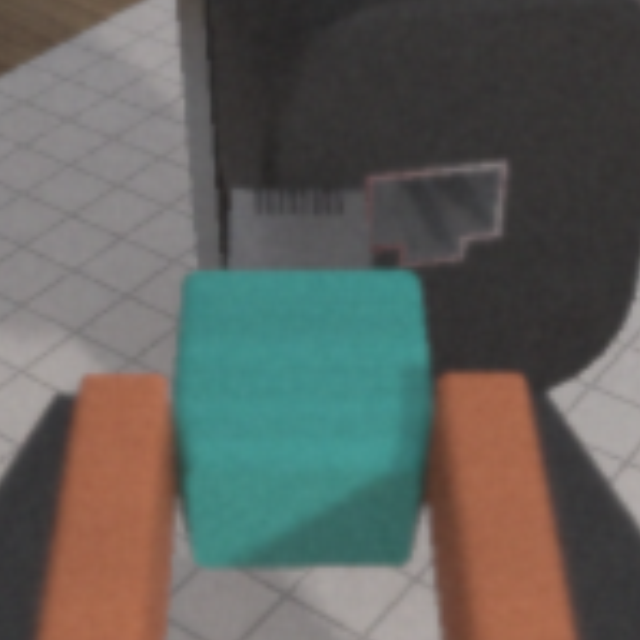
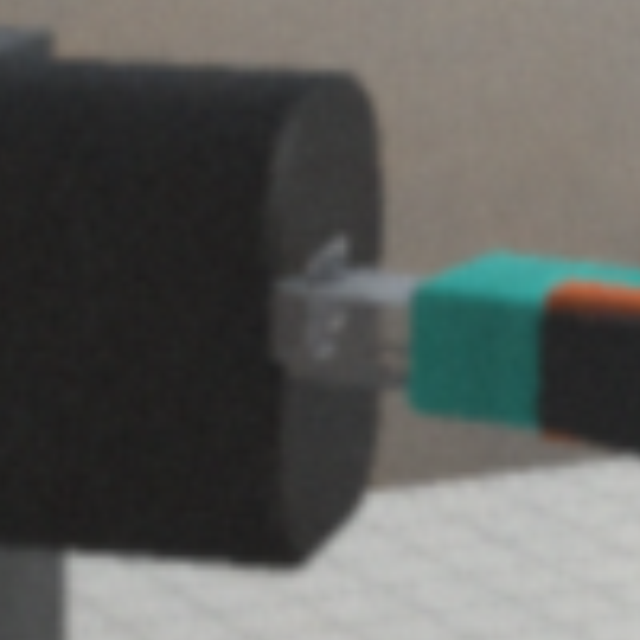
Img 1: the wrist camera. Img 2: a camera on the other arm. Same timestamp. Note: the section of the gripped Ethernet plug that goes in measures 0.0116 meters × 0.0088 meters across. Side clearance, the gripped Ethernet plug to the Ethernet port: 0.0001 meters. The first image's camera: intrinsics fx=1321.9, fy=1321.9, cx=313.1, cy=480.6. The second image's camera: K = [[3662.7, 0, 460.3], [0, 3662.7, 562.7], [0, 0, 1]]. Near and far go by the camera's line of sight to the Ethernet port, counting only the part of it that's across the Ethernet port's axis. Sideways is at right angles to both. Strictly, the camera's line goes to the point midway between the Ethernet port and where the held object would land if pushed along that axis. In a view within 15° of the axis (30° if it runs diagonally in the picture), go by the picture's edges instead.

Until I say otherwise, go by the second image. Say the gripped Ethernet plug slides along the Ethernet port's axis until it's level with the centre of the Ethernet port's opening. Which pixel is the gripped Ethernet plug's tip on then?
[286, 310]
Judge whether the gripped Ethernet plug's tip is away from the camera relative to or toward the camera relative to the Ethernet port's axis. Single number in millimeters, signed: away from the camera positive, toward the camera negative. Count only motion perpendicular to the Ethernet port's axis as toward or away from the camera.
-13
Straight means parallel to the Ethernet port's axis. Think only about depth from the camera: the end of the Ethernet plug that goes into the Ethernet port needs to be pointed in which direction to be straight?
Toward the camera
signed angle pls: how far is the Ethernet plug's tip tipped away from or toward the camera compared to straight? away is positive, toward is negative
+10°
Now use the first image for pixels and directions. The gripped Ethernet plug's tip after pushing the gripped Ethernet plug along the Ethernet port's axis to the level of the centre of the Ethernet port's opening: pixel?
[296, 213]
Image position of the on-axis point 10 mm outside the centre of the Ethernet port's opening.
[464, 269]
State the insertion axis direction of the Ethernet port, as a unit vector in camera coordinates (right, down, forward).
[-0.19, -0.68, 0.70]
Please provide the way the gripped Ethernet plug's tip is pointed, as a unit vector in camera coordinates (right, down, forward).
[-0.02, -0.71, 0.70]
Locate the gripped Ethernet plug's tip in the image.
[298, 220]
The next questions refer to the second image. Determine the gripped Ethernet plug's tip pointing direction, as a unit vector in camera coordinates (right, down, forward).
[-0.91, -0.14, 0.38]
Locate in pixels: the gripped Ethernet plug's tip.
[299, 311]
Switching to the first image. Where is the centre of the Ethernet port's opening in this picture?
[435, 207]
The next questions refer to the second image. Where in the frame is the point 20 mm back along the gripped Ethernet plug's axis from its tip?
[500, 337]
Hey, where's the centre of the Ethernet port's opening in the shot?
[325, 292]
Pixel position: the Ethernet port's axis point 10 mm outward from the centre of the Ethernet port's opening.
[427, 298]
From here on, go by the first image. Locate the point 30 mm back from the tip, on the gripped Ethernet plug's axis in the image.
[301, 455]
